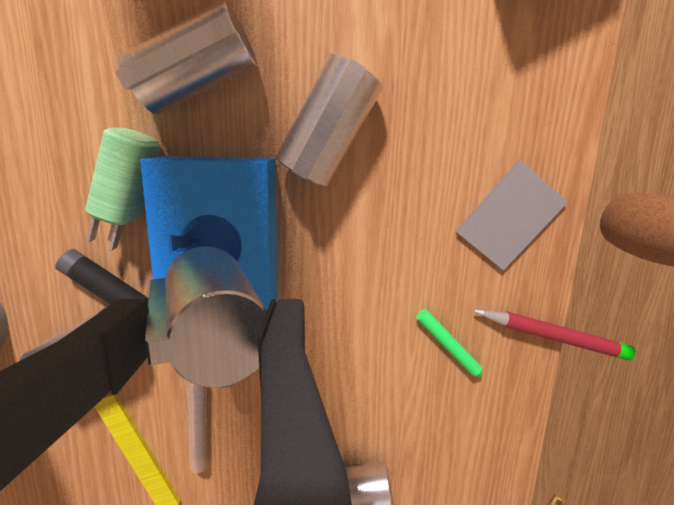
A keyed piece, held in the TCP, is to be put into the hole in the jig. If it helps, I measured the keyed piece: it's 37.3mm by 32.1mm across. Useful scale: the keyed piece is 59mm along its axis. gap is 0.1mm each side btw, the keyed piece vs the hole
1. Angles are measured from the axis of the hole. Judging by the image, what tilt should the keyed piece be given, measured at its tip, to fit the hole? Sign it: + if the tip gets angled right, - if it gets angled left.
22°
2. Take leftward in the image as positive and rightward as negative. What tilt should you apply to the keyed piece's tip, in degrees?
-22°
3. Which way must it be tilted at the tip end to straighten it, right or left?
right
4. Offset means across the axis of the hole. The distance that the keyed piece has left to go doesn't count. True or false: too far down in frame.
True
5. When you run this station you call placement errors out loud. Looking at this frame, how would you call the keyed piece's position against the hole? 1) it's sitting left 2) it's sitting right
2
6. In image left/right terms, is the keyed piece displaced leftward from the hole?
No
